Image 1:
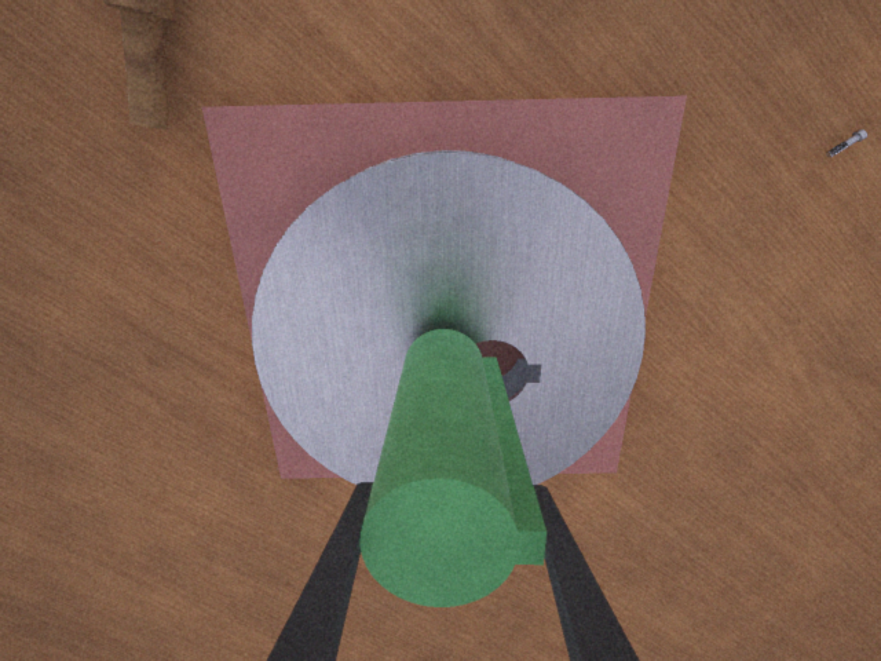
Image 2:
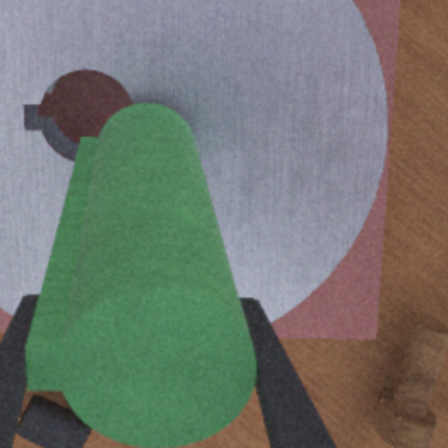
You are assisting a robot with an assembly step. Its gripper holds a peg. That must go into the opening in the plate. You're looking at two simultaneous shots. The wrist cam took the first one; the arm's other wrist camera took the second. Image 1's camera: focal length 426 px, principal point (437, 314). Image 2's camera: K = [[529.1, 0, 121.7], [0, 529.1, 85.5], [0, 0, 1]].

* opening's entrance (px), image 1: (490, 374)
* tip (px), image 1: (443, 366)
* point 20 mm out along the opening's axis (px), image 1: (495, 396)
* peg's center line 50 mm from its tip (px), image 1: (442, 418)
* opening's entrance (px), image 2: (86, 117)
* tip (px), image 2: (146, 149)
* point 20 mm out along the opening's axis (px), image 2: (80, 129)
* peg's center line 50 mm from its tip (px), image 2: (149, 214)
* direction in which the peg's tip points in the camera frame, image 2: [0.02, -0.28, 0.96]
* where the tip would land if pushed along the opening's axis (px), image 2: (146, 143)
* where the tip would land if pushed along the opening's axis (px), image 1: (443, 356)
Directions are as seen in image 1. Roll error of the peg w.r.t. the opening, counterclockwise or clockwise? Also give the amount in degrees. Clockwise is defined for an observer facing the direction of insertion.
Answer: clockwise, 1 degree
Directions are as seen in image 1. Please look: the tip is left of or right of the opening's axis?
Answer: left
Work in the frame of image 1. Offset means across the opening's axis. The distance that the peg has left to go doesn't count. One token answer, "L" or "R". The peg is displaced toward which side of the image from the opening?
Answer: L
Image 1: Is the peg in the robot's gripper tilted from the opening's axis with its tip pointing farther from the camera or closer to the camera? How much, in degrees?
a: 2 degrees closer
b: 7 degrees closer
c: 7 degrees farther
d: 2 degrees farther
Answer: c
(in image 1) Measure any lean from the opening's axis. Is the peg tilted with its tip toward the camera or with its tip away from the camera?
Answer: It's tilted 7° with its tip away from the camera.
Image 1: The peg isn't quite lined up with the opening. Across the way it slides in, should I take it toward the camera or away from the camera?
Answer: away
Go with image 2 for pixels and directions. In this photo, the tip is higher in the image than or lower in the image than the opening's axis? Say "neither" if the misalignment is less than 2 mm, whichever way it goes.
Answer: lower
